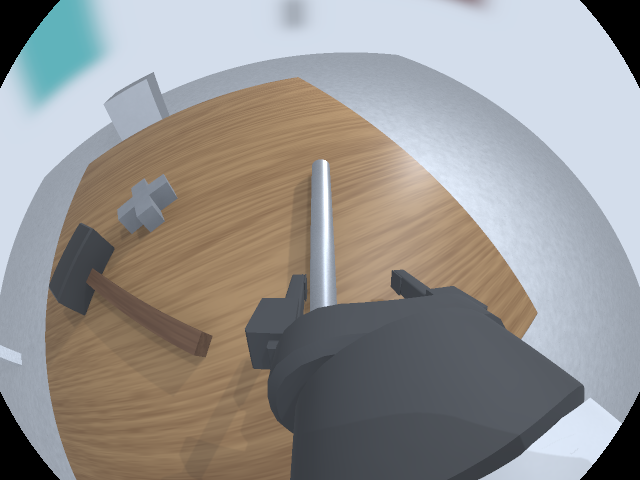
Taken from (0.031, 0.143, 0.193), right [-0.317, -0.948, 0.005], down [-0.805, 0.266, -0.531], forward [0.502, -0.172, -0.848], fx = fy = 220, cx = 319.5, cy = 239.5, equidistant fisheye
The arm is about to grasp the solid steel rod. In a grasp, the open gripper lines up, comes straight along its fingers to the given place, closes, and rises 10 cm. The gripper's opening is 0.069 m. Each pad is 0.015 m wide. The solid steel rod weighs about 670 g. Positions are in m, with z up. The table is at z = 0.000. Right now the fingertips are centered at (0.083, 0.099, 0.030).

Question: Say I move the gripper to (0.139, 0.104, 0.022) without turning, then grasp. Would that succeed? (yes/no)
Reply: no

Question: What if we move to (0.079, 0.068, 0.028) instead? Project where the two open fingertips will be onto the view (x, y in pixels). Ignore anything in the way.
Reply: (345, 277) and (422, 272)
